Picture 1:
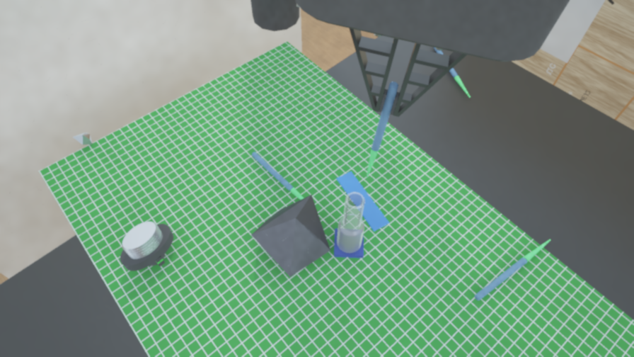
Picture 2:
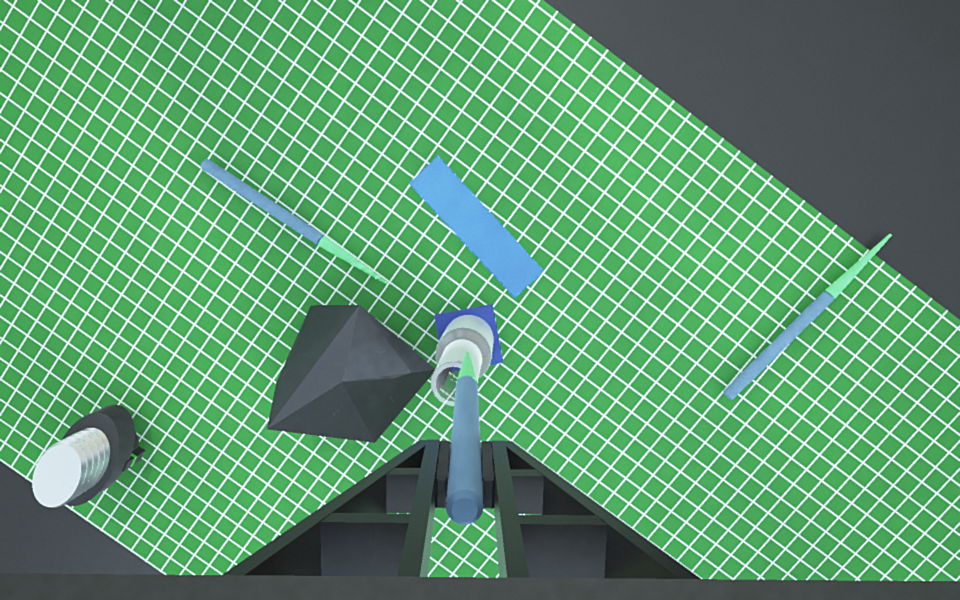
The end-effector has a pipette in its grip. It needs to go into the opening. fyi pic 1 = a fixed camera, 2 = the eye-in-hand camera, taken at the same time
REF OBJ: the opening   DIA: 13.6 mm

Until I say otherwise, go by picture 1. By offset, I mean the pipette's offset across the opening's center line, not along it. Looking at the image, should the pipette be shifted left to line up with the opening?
Yes

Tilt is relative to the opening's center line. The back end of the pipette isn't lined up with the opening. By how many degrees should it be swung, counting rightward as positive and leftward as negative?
-4°

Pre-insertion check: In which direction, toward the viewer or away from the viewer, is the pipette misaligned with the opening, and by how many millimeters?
Away from the viewer, 15.6 mm
